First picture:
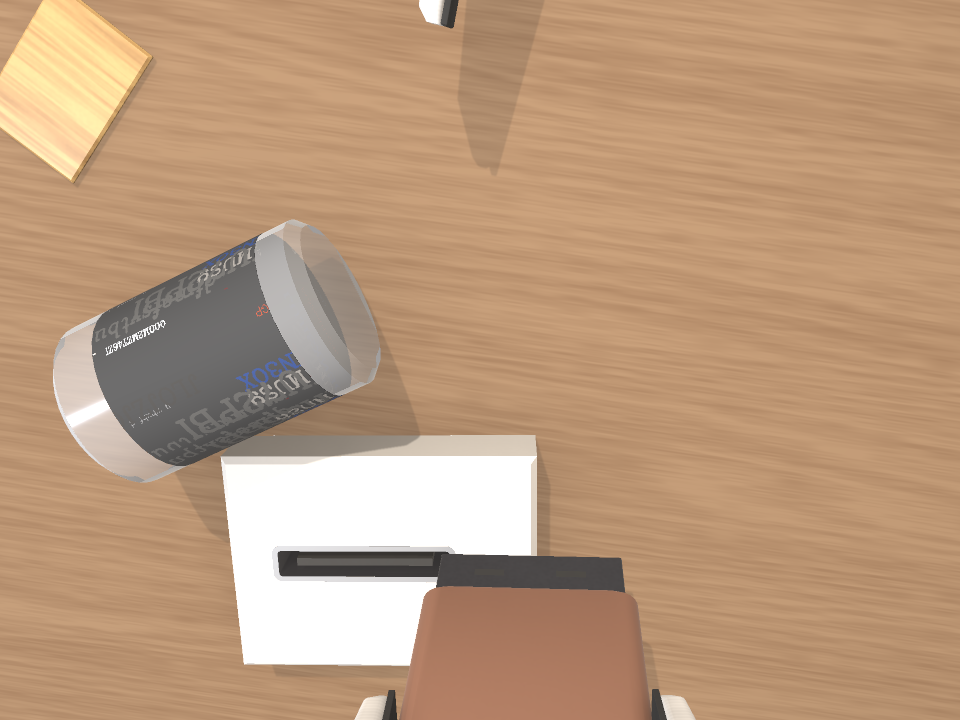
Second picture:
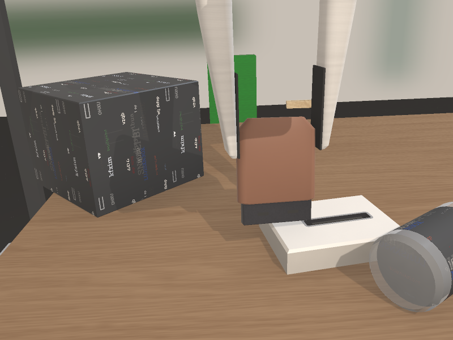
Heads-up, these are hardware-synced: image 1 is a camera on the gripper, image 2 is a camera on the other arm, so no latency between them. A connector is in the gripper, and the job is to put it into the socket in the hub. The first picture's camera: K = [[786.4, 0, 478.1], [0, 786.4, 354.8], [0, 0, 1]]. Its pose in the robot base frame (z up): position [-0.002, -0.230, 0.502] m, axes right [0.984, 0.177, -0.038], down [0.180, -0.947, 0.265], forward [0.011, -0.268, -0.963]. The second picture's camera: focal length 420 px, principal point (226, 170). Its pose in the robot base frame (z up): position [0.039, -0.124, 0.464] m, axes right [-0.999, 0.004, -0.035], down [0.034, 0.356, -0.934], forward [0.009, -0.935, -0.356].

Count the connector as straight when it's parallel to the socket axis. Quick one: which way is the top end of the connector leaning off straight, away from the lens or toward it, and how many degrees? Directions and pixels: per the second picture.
Away from the lens, 12°

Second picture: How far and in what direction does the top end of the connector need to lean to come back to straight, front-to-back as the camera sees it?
12° toward the camera
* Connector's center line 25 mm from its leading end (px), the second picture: (276, 170)
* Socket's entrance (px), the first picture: (363, 564)

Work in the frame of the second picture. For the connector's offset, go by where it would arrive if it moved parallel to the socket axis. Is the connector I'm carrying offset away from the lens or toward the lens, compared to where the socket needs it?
It's offset toward the lens.
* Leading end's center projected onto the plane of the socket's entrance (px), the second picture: (276, 229)

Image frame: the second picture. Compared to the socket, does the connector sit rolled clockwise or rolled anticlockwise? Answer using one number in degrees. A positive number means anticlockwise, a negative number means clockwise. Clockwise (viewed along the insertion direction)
1
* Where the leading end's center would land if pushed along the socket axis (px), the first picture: (530, 553)
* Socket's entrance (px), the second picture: (337, 219)
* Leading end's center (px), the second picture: (276, 221)
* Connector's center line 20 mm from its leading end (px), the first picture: (527, 647)
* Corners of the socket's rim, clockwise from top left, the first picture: (277, 551), (449, 551), (450, 577), (279, 576)
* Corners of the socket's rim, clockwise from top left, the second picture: (303, 220), (365, 212), (371, 217), (307, 225)
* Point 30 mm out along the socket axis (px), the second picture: (341, 163)
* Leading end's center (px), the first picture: (530, 565)

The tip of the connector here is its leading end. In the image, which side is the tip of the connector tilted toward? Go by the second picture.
Right

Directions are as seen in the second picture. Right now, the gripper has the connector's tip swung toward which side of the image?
Right

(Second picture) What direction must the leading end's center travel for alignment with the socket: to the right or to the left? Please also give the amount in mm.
29.8 mm right
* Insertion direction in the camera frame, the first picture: [0.04, -0.26, 0.96]
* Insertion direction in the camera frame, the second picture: [0.04, 0.93, 0.36]
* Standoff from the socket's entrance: 4.6 mm
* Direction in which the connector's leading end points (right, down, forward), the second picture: [0.02, 0.99, 0.15]
